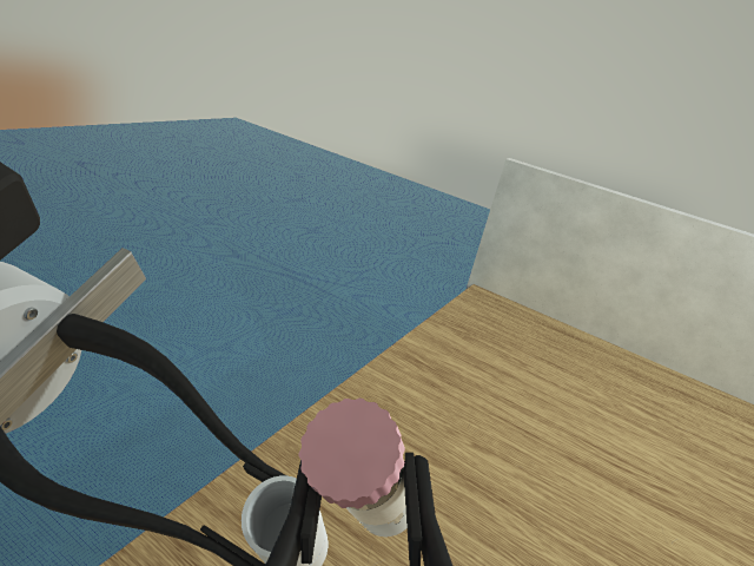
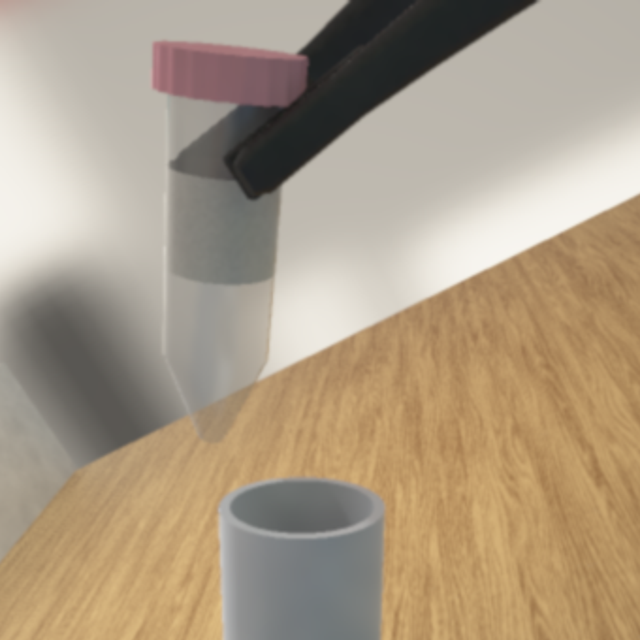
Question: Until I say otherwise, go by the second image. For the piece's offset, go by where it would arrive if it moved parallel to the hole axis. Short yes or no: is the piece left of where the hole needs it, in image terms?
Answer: Yes
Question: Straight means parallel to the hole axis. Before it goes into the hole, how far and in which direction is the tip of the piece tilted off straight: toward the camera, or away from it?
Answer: 10° away from the camera
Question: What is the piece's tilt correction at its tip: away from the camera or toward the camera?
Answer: The tip needs 10° toward the camera.
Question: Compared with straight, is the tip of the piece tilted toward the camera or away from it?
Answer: The tip is tilted 10° away from the camera.
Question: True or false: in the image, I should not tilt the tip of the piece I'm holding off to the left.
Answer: True
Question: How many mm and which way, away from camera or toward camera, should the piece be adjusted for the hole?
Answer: 29 mm toward the camera.
